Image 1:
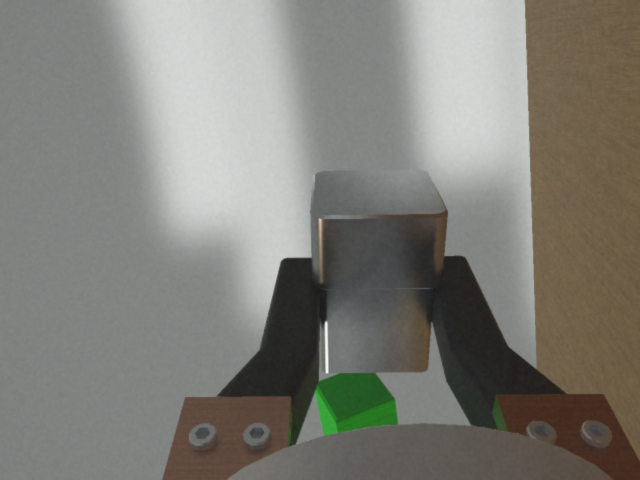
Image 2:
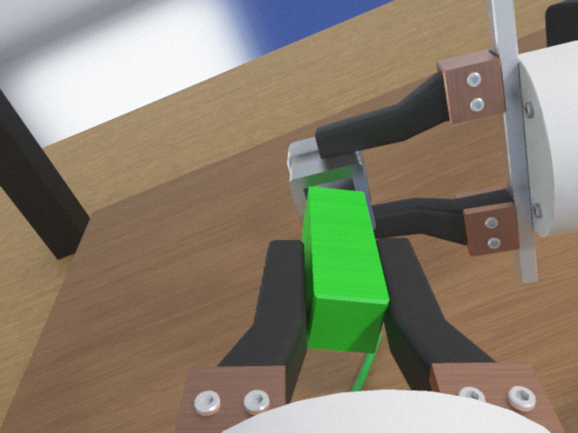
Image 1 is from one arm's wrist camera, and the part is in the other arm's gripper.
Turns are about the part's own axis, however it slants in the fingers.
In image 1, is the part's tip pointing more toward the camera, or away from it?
toward
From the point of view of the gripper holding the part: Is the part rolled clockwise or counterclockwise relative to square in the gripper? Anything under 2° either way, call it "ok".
clockwise
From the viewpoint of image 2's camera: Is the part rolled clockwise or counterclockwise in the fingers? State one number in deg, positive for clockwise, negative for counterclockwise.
8
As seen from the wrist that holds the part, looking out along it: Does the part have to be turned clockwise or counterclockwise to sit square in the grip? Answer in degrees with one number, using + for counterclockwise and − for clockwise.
8
